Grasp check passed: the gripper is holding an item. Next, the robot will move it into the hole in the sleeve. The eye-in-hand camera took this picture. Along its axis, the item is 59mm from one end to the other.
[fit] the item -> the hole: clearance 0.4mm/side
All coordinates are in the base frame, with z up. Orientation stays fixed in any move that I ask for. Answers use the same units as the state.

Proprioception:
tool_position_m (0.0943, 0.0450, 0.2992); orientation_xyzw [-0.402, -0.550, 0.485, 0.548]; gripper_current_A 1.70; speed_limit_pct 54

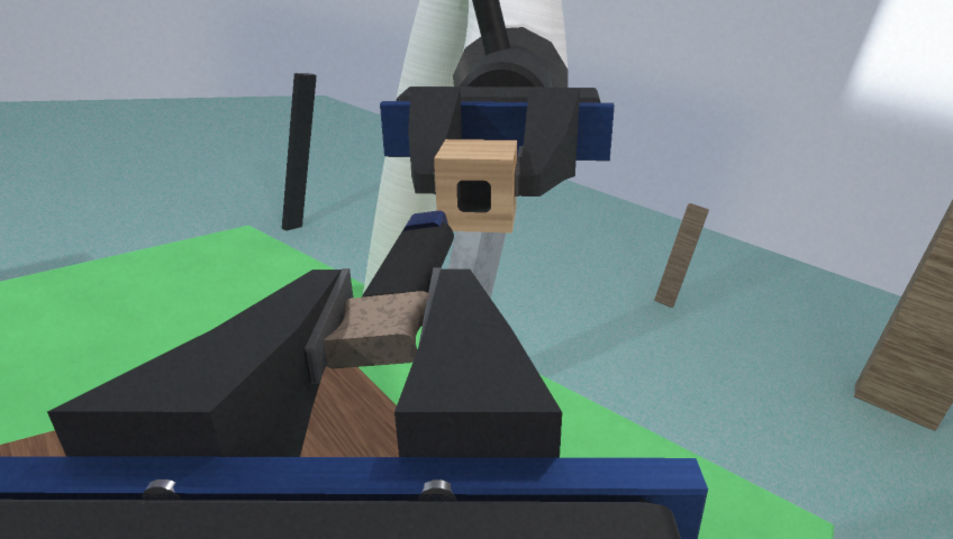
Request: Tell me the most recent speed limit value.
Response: 54%
